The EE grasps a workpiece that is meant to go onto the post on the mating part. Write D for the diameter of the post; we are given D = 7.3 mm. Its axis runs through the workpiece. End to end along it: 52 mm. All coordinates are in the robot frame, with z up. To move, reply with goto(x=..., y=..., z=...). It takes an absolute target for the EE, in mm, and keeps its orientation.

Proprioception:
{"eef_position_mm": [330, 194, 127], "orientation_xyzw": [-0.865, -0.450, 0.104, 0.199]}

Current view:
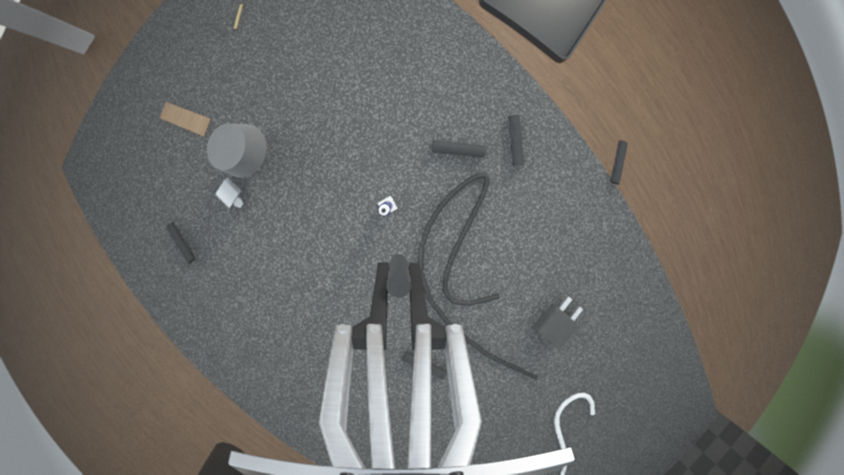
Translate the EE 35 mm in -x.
goto(x=295, y=194, z=127)
